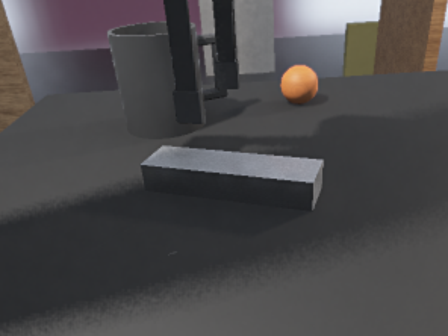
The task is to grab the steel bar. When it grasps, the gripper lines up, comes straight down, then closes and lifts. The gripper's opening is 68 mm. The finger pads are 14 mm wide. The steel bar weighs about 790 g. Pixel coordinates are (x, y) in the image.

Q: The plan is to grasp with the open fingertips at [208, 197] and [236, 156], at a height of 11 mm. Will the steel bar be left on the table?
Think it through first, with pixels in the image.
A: Way in: clear.
The fingers overlap it by 11 mm from their tips.
Width at the pads: 36 mm
Once gripped, the pads press on it head-on.
Weight: about 790 g
Center of mass: [231, 175], 6 mm horizontally from the middle of where it's gripped
The pads can hold that.
Answer: No.
